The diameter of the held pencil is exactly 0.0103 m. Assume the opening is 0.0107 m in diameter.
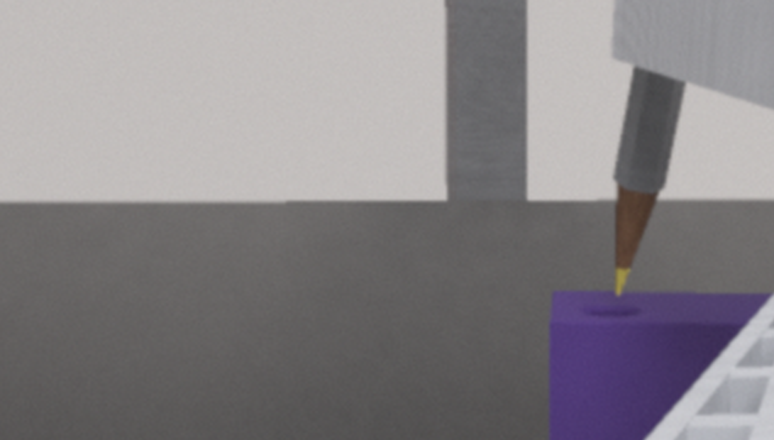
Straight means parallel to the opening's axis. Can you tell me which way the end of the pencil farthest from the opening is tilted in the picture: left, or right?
Right

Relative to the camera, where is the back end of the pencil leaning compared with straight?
Toward the camera

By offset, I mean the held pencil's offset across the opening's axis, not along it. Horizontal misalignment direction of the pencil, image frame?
right

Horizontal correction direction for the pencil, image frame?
left

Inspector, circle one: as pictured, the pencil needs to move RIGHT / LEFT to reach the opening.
Left
